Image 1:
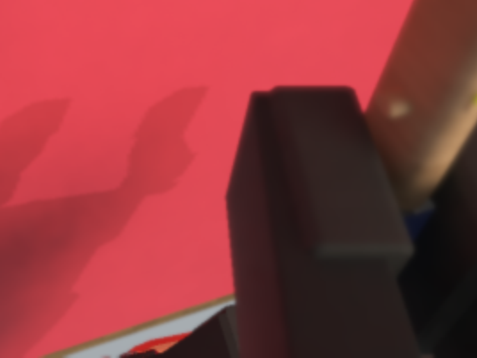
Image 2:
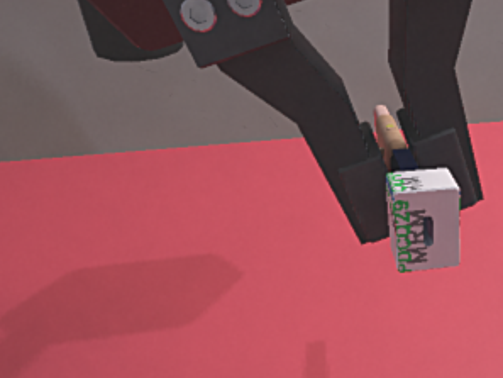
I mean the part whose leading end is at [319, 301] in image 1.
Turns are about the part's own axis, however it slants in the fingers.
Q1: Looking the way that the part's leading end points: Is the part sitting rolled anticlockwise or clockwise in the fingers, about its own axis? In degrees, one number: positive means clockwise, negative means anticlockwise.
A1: -16
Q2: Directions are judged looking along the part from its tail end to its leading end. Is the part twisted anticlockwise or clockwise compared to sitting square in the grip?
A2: anticlockwise
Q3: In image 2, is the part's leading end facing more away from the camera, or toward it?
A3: toward
